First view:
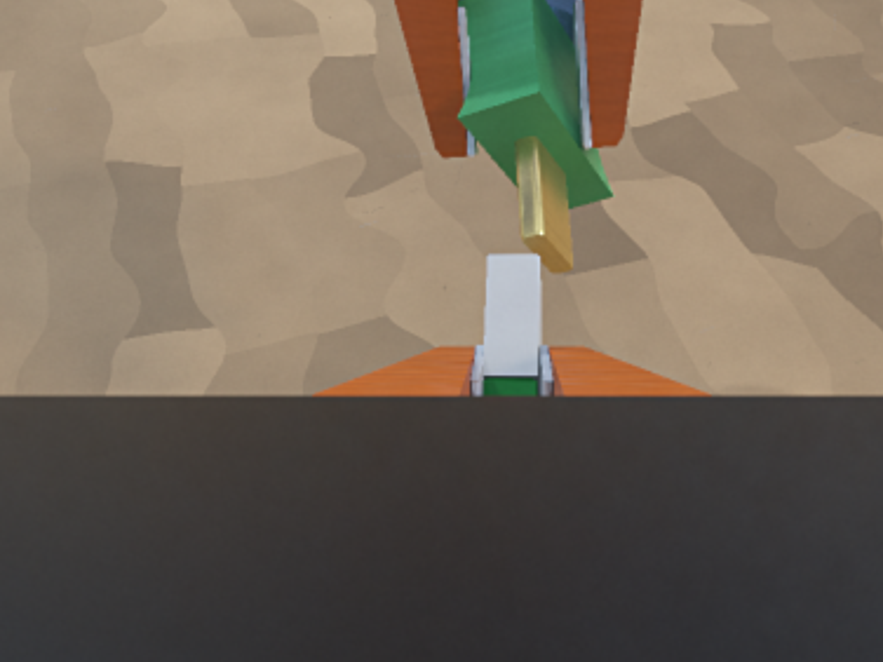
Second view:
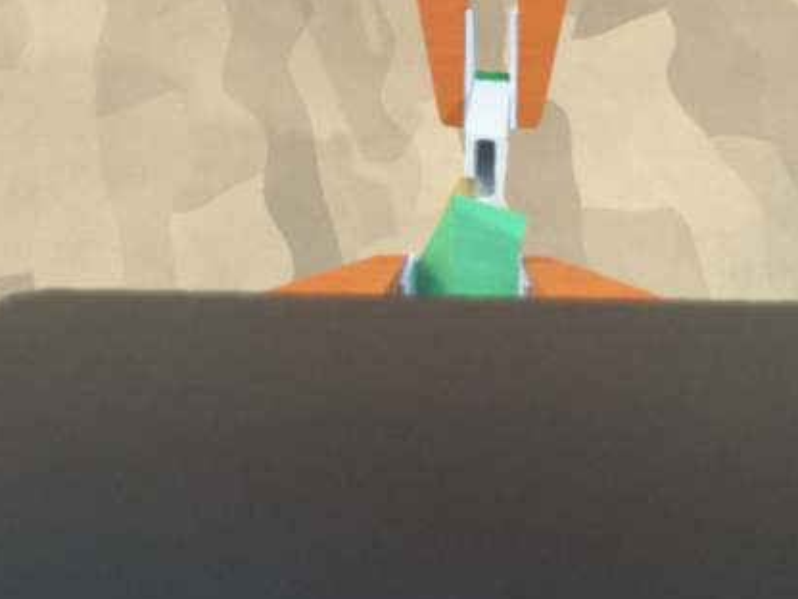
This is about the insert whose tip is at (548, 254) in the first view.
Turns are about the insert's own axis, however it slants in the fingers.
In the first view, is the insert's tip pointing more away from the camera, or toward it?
toward

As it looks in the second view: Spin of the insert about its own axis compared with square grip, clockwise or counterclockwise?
clockwise

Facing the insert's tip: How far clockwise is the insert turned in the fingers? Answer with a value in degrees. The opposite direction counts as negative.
-22
